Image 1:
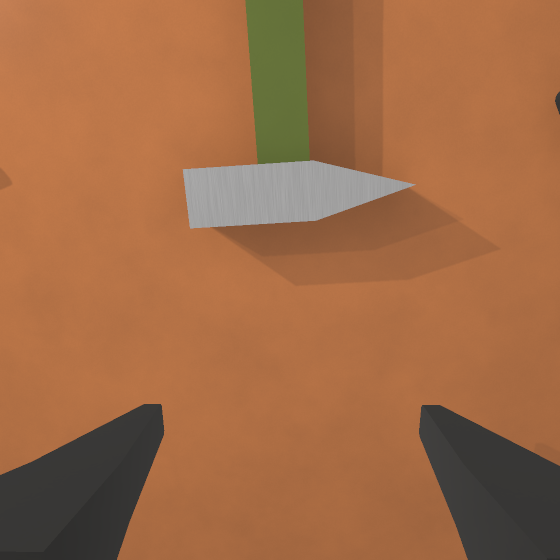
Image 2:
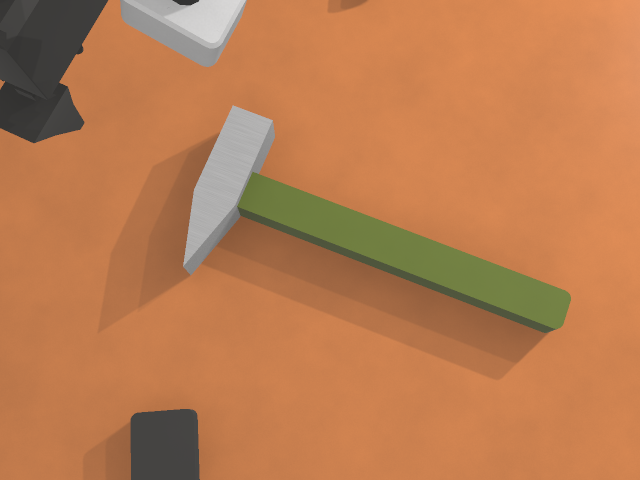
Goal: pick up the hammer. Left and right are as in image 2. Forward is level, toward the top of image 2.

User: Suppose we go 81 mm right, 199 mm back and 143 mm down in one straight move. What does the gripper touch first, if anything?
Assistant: Nothing
